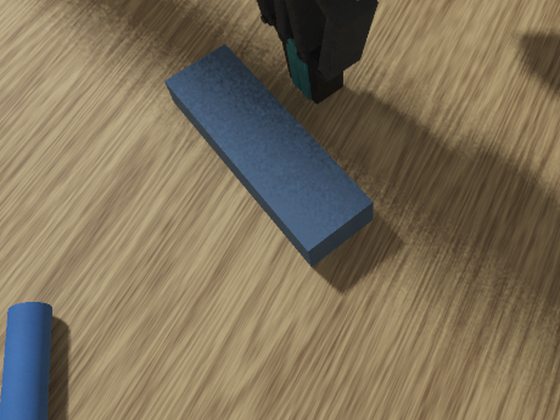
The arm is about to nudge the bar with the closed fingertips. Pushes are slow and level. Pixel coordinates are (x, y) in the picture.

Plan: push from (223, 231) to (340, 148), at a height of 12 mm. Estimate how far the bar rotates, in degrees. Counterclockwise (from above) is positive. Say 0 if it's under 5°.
47
